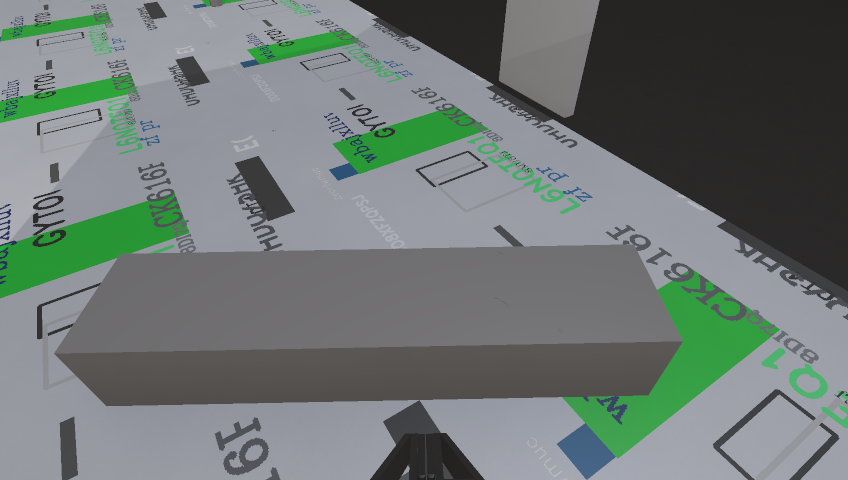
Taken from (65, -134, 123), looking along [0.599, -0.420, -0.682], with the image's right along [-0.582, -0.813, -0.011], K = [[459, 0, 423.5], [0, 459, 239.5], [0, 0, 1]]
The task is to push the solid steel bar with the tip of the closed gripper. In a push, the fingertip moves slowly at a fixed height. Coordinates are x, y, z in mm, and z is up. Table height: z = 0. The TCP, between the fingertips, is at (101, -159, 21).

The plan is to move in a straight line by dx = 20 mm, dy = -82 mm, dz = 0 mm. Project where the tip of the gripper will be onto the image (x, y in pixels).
(596, 245)

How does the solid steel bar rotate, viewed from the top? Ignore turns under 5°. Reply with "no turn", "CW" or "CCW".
CCW

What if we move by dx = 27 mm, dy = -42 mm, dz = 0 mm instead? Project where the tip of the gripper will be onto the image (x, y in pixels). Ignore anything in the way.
(485, 286)

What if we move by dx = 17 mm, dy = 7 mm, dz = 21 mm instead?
(347, 355)

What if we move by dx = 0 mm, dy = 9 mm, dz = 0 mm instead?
(390, 471)

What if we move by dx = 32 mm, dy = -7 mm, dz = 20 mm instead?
(371, 284)

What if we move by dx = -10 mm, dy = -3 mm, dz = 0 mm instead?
(466, 476)
